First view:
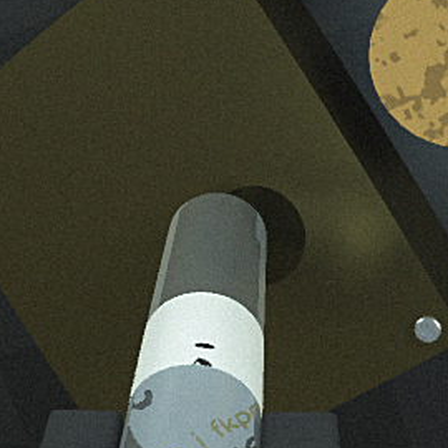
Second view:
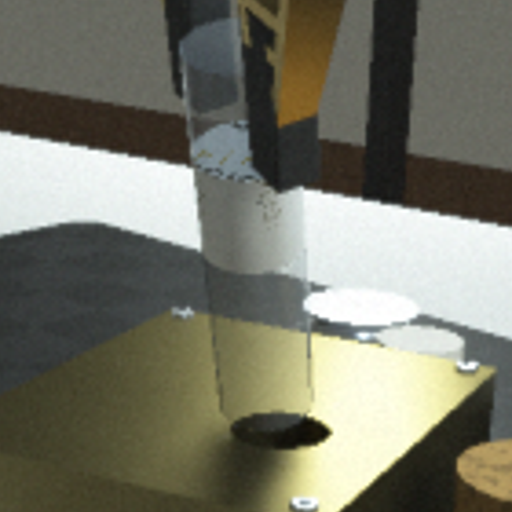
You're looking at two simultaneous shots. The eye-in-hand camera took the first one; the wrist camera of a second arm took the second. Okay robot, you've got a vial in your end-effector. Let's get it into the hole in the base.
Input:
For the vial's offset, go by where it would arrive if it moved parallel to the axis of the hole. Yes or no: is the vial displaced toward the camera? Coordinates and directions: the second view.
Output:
No
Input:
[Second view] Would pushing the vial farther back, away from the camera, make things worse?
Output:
Yes
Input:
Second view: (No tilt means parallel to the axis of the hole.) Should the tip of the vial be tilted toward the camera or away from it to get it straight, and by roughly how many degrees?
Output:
Toward the camera, 20°
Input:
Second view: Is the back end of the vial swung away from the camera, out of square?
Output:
No
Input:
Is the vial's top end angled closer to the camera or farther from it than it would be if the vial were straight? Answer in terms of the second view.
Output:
It's angled closer to the camera.
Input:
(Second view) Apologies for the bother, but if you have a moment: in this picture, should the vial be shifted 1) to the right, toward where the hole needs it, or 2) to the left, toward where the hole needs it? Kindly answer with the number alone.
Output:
1
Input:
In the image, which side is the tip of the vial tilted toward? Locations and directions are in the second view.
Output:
Right
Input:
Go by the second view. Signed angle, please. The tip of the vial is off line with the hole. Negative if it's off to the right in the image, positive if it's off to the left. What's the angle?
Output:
-5°
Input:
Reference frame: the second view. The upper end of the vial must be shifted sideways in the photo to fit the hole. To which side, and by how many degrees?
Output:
Right, 5°
